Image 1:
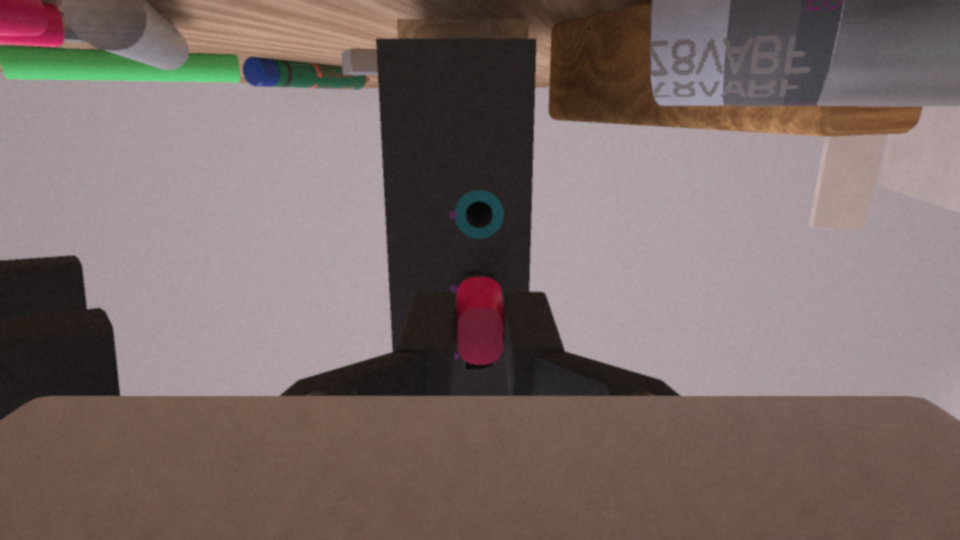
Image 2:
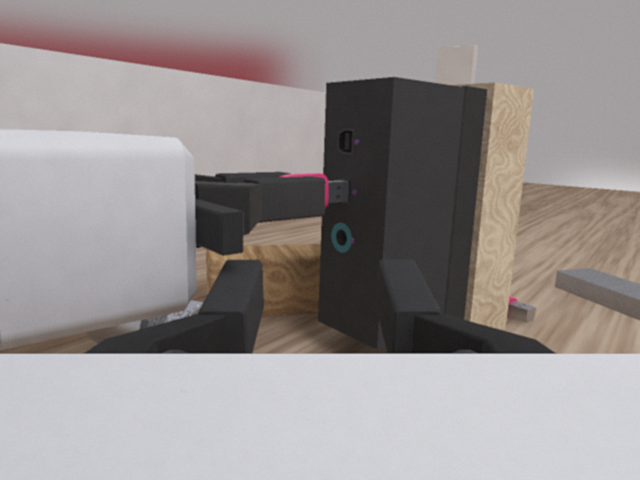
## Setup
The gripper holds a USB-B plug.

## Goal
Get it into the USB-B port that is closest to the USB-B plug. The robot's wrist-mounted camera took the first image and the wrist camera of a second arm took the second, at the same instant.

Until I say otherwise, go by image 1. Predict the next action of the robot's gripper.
It's lined up and straight, so push it straight in.
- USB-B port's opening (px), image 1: (479, 288)
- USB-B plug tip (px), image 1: (479, 288)
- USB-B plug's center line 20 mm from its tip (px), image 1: (479, 317)
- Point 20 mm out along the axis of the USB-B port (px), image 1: (479, 317)
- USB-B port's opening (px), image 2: (343, 190)
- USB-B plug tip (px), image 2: (343, 190)
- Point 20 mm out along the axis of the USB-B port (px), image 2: (304, 192)
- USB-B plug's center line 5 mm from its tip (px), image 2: (333, 191)
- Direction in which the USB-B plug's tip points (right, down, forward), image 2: [0.77, -0.11, 0.62]
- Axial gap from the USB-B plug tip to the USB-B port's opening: 0 mm
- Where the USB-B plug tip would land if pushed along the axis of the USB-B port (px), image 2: (343, 190)
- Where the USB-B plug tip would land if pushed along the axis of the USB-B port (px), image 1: (479, 288)
